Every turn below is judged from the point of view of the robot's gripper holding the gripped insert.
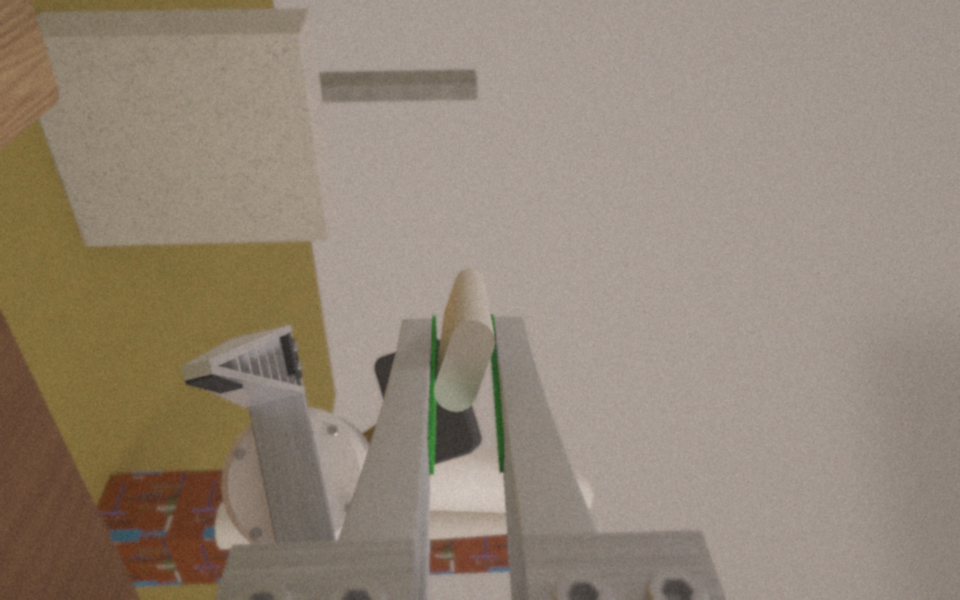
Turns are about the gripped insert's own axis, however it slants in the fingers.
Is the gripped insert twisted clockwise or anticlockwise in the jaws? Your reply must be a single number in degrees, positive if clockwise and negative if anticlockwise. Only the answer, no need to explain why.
20.1
